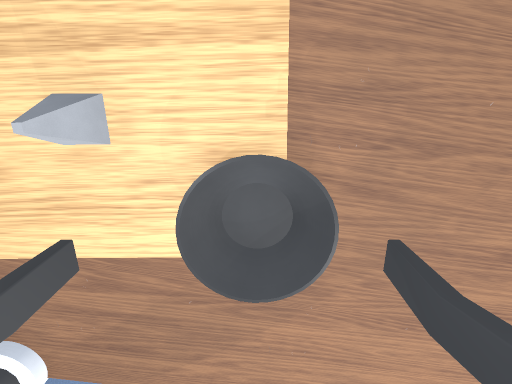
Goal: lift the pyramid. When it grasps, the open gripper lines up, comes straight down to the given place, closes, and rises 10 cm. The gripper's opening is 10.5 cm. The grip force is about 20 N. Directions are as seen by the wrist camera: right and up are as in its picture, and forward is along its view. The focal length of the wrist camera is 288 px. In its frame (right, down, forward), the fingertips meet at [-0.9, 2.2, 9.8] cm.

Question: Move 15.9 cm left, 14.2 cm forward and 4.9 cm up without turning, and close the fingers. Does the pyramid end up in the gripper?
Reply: No.

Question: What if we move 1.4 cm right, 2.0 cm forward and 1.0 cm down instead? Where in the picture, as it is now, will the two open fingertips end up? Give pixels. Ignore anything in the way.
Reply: [139, 270] and [397, 270]

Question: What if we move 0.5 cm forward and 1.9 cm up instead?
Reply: [84, 200] and [379, 200]

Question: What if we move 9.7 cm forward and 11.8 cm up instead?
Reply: [165, 49] and [320, 48]
